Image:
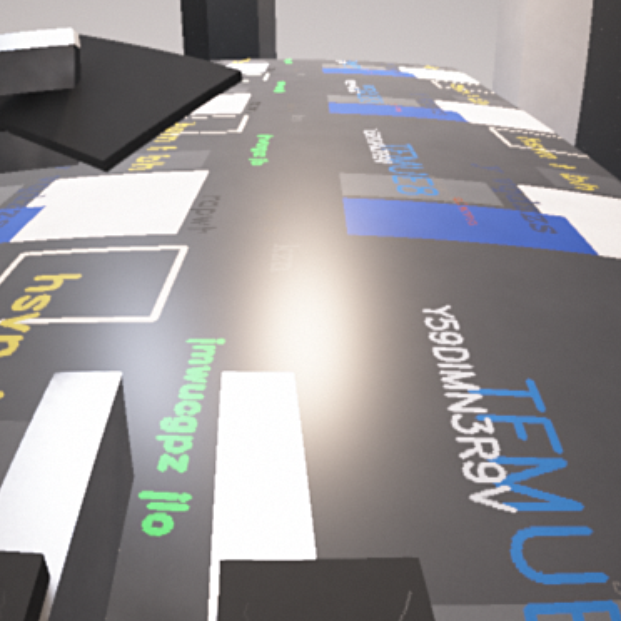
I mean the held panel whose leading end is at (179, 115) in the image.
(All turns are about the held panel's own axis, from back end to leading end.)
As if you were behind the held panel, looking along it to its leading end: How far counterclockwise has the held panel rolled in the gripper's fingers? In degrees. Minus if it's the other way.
-18
